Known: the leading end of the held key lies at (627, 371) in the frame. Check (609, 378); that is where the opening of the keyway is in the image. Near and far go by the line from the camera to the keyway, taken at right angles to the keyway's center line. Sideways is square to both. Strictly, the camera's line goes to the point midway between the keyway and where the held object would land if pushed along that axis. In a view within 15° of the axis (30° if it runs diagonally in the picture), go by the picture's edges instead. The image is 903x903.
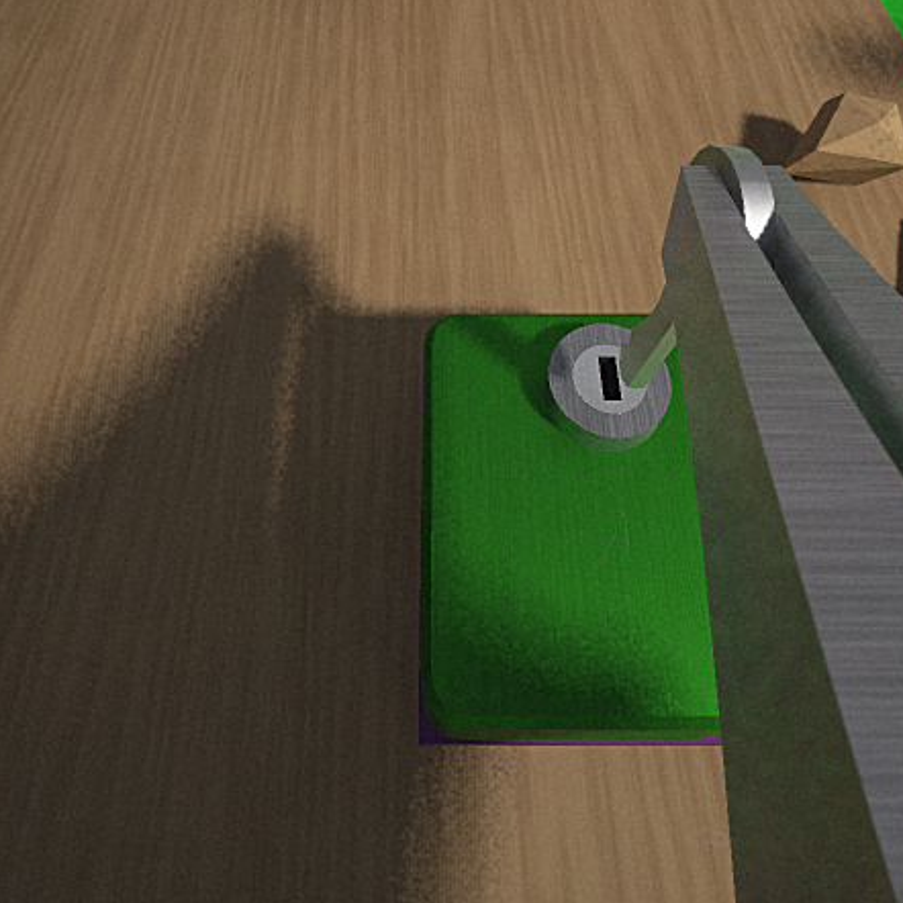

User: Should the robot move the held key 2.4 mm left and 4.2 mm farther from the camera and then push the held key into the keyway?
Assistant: Not yet. Tilt the held key's tail end 4° left, pivoting on its tip. Then make that move, and push it straight in.

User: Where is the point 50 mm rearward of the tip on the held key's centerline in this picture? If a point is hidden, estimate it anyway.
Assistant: (734, 212)

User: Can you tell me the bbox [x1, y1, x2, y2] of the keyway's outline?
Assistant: [597, 356, 621, 400]

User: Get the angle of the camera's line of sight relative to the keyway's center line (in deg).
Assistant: 27°

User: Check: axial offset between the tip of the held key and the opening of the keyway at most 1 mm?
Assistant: no

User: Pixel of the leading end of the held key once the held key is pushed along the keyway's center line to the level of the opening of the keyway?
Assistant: (613, 401)

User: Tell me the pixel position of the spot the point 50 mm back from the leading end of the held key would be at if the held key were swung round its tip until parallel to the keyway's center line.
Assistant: (707, 200)
